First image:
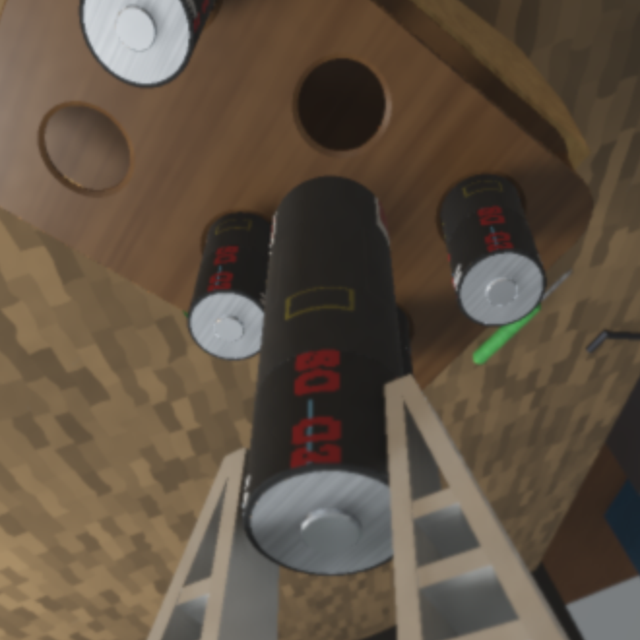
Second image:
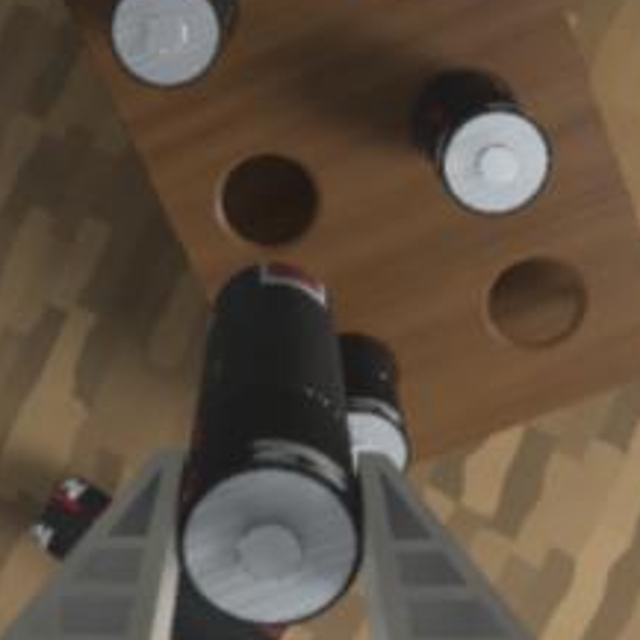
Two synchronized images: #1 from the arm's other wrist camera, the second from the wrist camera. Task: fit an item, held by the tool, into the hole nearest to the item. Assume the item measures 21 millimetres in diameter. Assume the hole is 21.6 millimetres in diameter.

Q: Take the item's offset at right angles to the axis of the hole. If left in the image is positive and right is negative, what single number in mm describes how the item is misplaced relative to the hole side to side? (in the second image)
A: -1.0 mm
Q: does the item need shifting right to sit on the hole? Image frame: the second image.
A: no
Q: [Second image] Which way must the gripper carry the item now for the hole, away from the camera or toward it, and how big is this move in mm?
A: Toward the camera, 2.3 mm.
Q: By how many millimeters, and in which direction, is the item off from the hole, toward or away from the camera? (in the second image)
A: 2.3 mm away from the camera
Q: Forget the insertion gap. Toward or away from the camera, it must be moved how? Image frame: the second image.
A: Toward the camera
